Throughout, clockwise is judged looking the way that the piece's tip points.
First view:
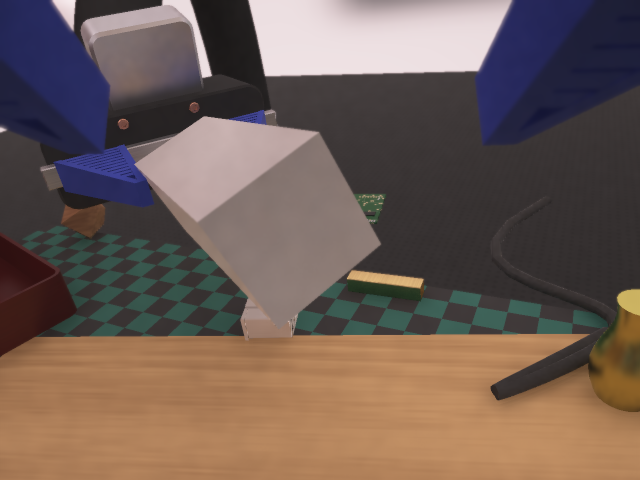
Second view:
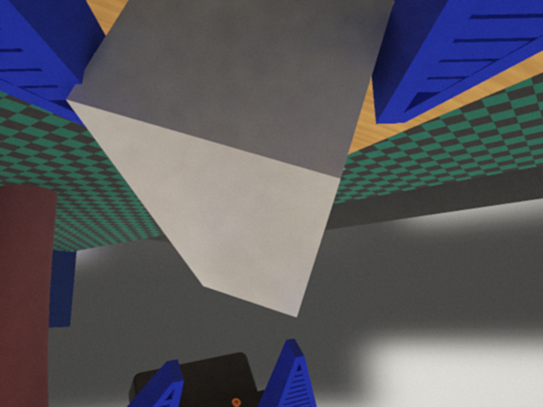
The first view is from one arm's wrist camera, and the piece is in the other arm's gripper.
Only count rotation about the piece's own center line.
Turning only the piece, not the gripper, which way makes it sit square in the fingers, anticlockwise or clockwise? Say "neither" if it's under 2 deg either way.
Anticlockwise
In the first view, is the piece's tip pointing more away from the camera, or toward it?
Toward
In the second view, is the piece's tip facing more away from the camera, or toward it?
Away
